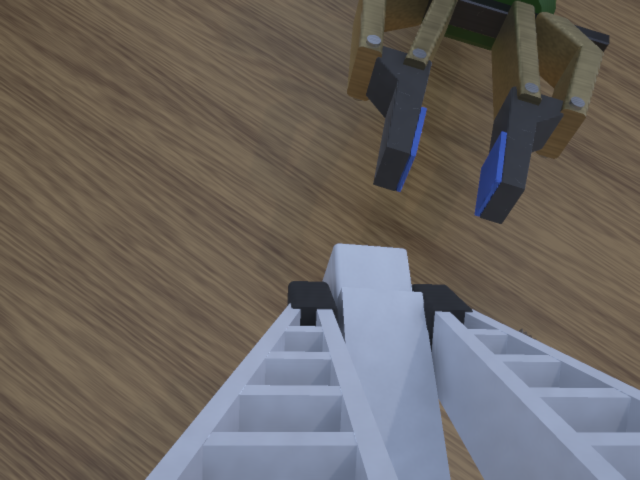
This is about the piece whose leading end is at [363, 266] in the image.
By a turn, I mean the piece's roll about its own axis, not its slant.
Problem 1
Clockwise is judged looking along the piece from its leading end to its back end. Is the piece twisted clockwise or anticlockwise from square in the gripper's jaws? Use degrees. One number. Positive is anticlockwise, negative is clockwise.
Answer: 5
